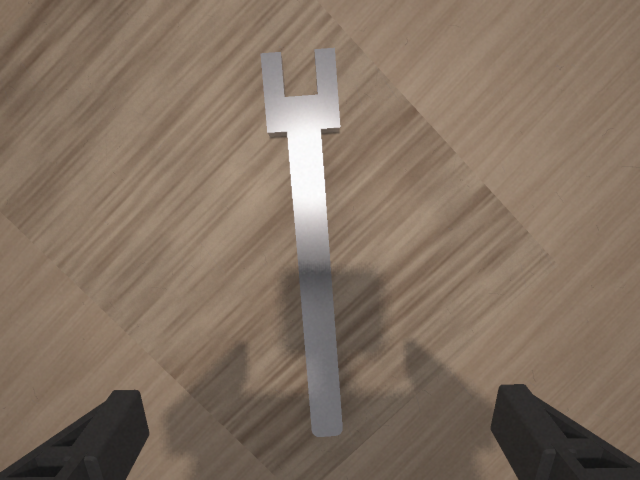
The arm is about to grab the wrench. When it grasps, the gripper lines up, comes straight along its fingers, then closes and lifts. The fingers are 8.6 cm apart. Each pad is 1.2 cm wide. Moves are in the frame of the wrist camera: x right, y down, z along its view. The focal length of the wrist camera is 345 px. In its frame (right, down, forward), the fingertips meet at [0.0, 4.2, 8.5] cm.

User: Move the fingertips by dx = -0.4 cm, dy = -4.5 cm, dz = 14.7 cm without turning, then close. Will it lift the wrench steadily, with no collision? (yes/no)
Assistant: yes
